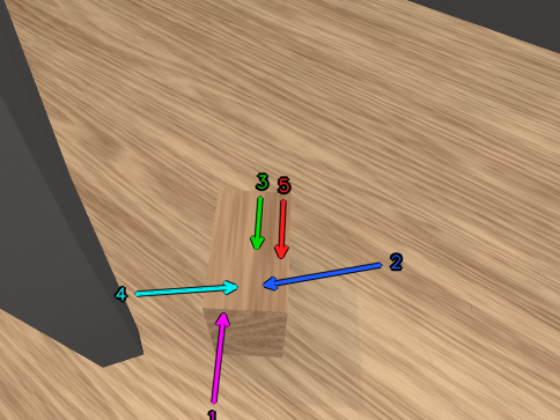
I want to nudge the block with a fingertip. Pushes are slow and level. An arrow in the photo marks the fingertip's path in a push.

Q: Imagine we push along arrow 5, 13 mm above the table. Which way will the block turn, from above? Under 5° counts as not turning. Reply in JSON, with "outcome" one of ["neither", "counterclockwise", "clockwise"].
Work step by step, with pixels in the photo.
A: The push goes from (283, 201) to (281, 256).
In the photo, it goes mostly down.
The center of mass is at (251, 276). Projected to the push's height, it's at (252, 288).
The push's line passes right of the center of mass.
Pushing down, right of the center of mass, turns it clockwise.
Answer: {"outcome": "clockwise"}
